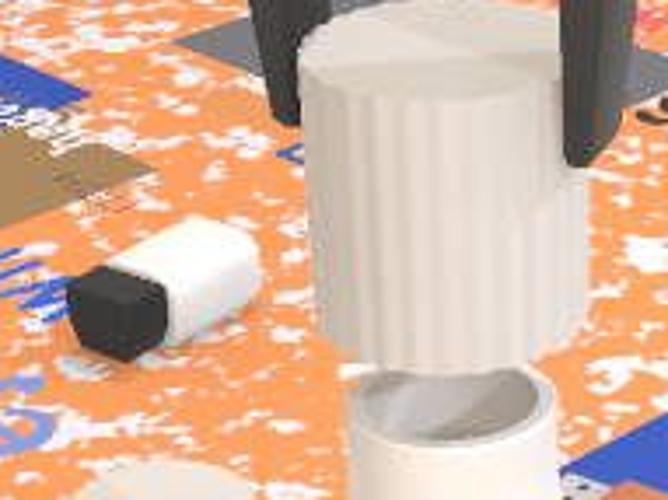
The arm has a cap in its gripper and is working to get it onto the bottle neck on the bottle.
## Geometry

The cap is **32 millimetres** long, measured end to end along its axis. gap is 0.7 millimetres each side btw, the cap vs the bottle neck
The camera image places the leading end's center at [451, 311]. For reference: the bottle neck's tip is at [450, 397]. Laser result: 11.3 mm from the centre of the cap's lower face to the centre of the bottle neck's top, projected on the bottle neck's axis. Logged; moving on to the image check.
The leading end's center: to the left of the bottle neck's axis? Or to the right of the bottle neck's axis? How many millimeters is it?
Right, 0.4 mm
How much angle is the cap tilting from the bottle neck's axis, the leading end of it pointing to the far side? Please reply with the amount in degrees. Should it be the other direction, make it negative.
0
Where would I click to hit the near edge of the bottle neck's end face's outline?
[452, 448]
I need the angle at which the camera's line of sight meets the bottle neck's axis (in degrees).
62 deg
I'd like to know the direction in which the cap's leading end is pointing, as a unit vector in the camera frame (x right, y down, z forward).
[0.04, 0.82, 0.58]
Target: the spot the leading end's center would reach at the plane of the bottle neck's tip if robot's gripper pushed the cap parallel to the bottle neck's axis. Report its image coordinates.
[454, 396]
